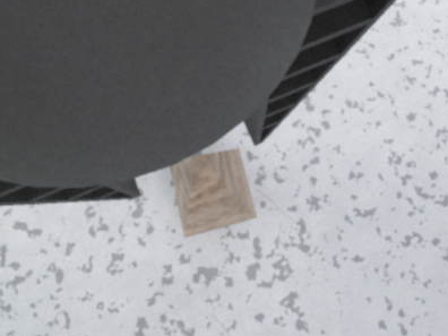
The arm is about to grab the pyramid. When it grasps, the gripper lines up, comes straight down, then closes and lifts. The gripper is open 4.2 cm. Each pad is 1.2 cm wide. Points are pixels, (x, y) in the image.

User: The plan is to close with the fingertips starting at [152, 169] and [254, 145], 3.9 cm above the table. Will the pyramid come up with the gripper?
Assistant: Yes
